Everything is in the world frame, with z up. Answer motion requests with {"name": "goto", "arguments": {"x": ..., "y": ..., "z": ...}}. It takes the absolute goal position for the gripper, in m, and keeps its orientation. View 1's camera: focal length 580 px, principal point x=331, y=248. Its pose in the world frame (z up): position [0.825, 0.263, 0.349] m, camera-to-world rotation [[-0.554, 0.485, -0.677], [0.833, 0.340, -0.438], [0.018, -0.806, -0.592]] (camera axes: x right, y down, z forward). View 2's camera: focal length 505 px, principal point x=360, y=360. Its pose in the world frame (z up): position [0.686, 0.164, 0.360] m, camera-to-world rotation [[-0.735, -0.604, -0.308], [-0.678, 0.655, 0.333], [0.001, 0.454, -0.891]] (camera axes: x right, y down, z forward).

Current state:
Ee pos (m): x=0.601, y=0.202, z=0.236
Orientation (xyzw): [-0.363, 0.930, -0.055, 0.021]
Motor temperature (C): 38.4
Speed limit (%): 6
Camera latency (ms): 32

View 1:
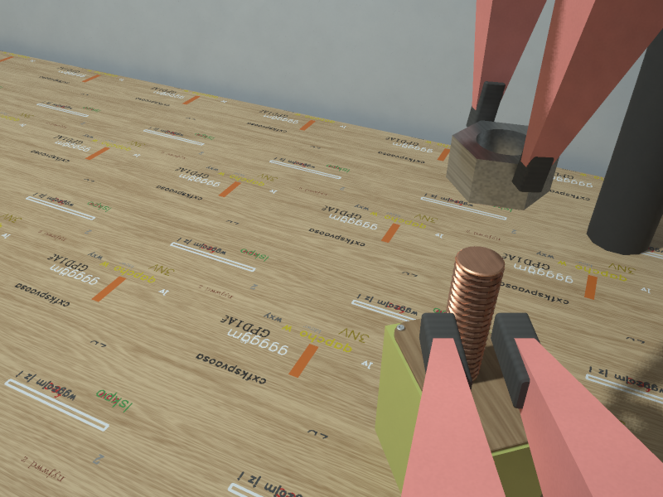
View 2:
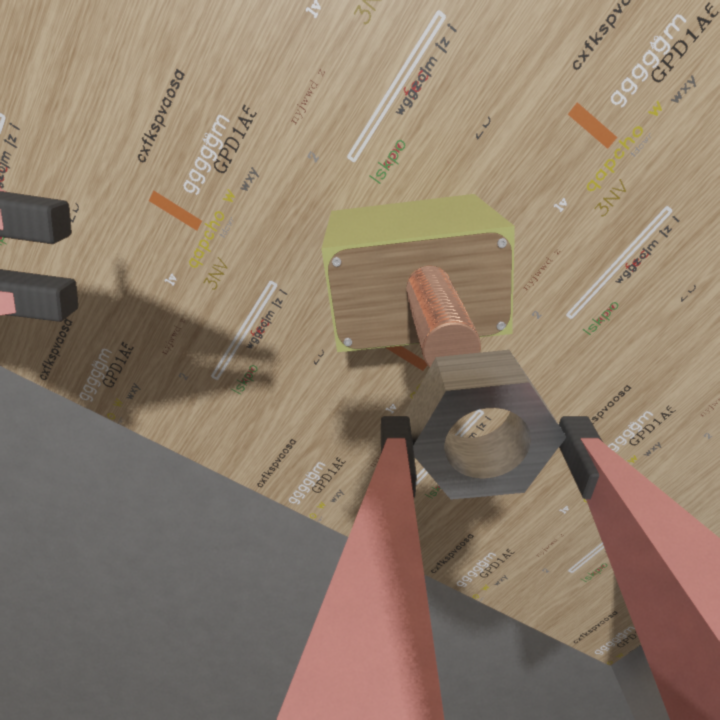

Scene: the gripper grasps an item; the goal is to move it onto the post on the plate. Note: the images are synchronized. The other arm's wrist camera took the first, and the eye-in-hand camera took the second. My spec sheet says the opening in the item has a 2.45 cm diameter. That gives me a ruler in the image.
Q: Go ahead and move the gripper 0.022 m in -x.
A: {"name": "goto", "arguments": {"x": 0.579, "y": 0.202, "z": 0.236}}
